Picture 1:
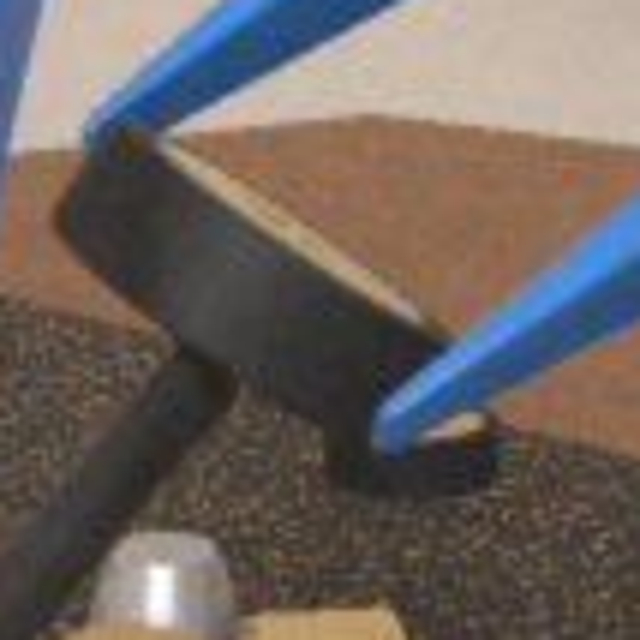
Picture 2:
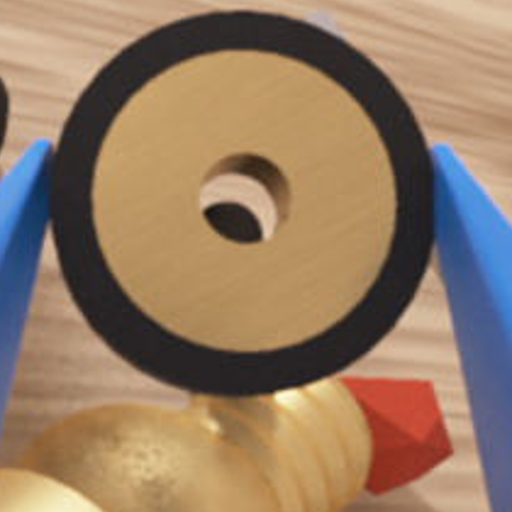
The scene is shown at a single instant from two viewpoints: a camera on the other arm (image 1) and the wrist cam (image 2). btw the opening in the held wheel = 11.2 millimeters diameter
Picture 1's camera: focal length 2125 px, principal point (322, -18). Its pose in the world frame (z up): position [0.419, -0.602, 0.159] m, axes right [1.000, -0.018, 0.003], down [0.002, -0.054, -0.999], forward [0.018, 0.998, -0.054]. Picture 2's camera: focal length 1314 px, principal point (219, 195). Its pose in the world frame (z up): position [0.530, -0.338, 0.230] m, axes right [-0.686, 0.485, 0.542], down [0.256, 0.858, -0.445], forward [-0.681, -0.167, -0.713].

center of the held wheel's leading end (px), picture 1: (219, 332)
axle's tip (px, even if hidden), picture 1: (216, 358)
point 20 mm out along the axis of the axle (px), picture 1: (328, 223)
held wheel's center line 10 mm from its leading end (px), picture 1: (268, 259)
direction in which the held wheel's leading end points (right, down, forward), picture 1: [-0.56, 0.83, -0.03]
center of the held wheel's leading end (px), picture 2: (233, 216)
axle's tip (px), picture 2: (226, 235)
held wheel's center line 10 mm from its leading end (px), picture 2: (242, 203)
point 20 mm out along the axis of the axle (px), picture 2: (225, 209)
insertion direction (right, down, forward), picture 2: [0.01, 0.18, 0.98]
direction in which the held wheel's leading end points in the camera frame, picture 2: [-0.10, 0.17, 0.98]
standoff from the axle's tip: 2.7 mm
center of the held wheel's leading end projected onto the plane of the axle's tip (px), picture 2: (233, 219)
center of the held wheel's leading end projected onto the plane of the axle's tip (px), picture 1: (204, 350)

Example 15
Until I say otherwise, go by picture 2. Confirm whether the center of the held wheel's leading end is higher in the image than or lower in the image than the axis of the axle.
higher

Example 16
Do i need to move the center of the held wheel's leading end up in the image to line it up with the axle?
no

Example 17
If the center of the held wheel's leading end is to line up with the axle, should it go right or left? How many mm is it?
0.9 mm left

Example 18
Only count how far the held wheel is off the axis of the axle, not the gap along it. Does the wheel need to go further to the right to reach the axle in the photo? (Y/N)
N

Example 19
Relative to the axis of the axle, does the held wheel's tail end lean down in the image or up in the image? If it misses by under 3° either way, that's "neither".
neither

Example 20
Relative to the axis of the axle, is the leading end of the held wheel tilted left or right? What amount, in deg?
6.4° left

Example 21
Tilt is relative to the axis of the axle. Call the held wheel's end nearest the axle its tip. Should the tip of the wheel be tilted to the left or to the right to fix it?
The tip should be tilted to the right.

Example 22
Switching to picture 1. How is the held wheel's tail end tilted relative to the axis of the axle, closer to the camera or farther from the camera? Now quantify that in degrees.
3.1° farther
